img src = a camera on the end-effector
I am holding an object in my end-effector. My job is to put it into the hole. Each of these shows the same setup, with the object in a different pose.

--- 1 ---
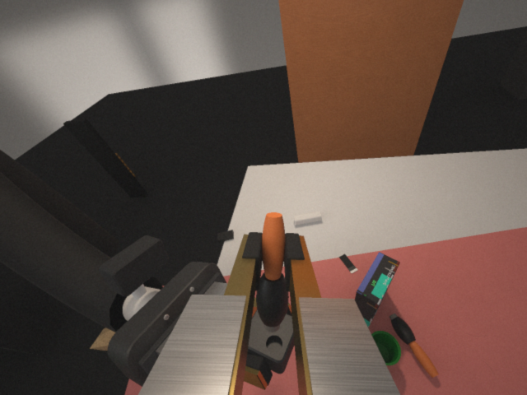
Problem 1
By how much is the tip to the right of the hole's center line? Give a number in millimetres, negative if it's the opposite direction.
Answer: -0.5

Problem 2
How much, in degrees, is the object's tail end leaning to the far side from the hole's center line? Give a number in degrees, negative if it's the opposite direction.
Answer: 14

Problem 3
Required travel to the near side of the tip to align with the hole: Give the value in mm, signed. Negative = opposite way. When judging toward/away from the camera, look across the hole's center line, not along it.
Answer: -4.1

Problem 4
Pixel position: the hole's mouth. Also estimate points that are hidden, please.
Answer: (274, 343)

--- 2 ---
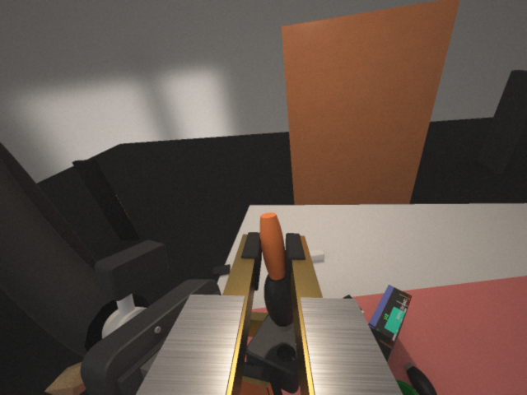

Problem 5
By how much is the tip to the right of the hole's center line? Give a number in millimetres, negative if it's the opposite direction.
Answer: -1.8

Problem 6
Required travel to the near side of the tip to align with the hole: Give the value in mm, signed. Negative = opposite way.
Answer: 8.6

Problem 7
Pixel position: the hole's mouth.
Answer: (286, 353)
